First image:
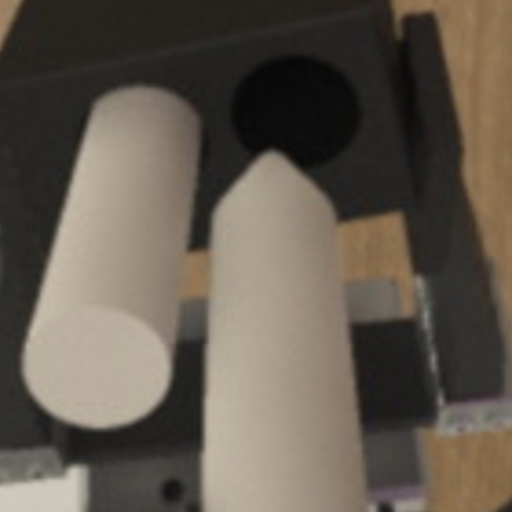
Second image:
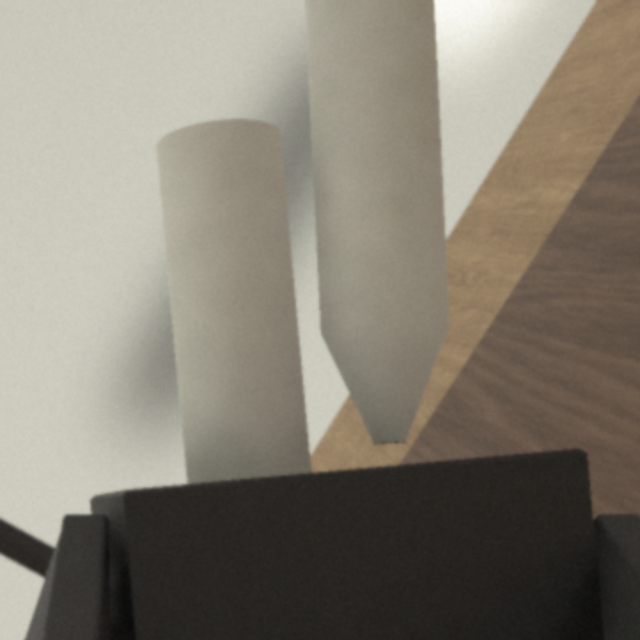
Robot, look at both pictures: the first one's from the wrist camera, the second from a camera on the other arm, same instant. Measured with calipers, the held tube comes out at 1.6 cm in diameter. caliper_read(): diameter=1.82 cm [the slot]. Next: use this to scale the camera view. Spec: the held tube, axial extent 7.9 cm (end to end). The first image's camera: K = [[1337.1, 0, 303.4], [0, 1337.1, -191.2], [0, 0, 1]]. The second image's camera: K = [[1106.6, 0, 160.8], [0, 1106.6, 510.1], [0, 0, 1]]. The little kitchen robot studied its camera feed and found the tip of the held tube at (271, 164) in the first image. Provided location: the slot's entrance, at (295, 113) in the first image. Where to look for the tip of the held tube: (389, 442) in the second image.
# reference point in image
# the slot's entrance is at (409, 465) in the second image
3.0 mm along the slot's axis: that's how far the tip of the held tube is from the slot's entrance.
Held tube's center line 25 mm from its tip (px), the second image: (380, 244)
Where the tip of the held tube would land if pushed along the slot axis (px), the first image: (272, 152)
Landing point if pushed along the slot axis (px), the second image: (391, 466)
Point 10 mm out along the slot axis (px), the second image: (402, 390)
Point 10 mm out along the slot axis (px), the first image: (295, 154)
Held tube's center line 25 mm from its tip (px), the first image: (276, 283)
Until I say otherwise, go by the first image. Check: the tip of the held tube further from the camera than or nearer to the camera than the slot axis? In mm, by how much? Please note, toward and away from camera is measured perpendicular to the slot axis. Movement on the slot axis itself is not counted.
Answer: 6.3 mm further
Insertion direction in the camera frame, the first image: [0.00, -0.32, 0.95]
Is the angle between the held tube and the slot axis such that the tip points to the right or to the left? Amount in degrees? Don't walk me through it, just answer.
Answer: 2.6 degrees left
